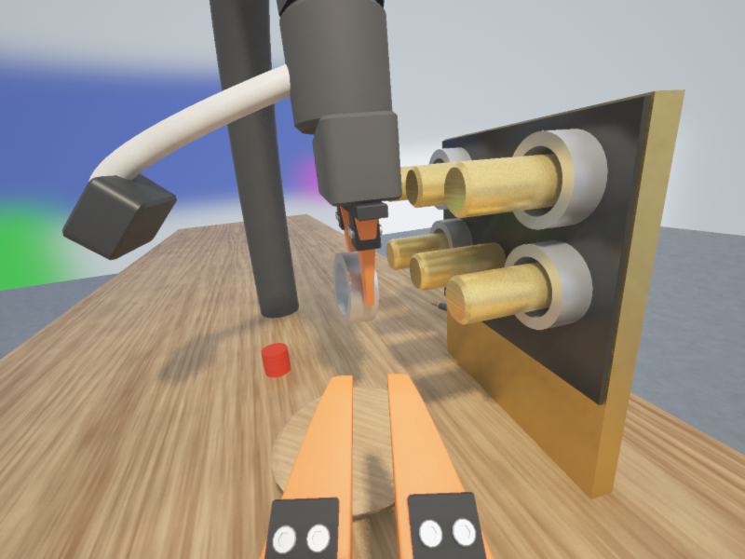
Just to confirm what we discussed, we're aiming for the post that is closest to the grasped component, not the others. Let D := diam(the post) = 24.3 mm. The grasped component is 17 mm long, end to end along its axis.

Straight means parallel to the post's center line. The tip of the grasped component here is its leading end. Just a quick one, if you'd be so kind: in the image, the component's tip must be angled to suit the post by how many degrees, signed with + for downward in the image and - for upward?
-3°

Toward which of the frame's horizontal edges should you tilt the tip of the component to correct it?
Toward the top edge

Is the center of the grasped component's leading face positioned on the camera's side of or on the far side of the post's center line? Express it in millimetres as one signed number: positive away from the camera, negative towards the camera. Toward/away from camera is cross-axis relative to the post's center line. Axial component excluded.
7.4

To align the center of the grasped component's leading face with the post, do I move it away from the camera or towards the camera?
Towards

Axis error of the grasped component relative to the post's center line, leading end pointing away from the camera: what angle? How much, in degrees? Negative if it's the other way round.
6

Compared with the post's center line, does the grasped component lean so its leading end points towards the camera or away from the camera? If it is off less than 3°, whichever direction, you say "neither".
Away

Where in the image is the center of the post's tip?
(415, 272)

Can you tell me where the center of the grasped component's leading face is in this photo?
(367, 286)

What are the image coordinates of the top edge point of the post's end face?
(412, 257)

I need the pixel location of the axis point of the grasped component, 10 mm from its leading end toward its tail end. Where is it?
(352, 287)

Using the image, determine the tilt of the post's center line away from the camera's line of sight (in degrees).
70

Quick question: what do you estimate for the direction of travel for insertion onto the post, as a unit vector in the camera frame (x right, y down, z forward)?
[0.96, -0.15, 0.22]

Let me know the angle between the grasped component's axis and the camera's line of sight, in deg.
73

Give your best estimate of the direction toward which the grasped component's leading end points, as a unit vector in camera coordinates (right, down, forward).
[0.94, -0.09, 0.32]

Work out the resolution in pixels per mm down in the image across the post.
1.6

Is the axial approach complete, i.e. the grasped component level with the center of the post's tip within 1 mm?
No

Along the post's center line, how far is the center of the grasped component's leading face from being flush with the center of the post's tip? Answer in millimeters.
30.6 mm

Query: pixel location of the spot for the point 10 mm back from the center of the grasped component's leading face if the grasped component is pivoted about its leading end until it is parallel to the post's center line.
(351, 288)

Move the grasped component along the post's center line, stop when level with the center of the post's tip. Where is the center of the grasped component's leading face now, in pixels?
(412, 278)
